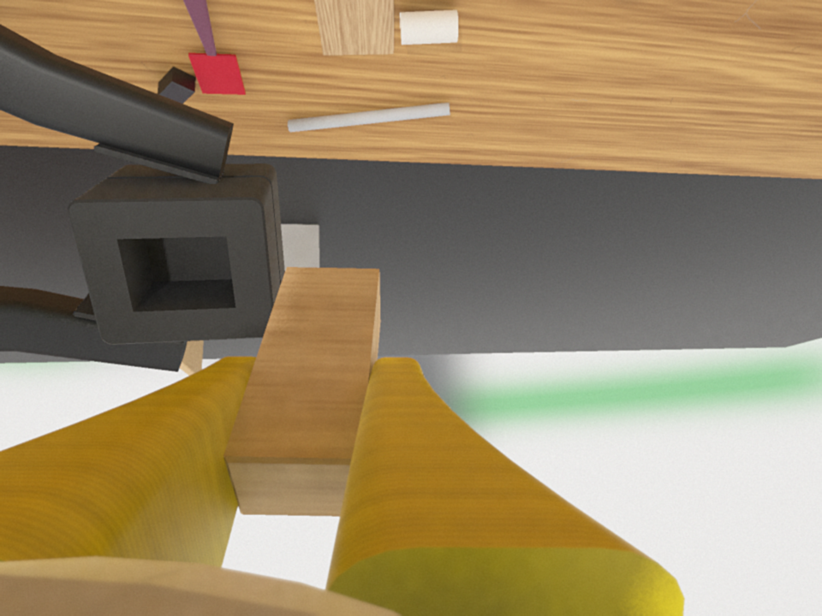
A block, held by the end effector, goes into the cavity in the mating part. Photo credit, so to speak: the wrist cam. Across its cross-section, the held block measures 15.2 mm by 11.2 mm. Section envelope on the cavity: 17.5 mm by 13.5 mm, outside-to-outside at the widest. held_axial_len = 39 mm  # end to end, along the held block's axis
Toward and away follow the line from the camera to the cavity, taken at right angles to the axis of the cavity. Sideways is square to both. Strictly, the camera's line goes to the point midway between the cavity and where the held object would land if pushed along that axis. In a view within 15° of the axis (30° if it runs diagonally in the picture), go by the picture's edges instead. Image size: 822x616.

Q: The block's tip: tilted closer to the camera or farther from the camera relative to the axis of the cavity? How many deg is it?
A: closer, 13°
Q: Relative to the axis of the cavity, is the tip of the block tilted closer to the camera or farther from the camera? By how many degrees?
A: closer, 13°
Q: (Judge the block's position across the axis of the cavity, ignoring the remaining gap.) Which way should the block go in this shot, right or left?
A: It should go left.
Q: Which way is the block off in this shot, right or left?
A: It's off to the right.
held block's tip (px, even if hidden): (335, 293)
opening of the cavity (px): (178, 274)
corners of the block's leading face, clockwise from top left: (290, 267), (376, 269), (377, 317), (297, 315)
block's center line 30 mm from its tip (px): (308, 431)
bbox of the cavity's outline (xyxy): [116, 236, 235, 312]
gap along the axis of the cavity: 6 mm
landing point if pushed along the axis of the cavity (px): (335, 280)
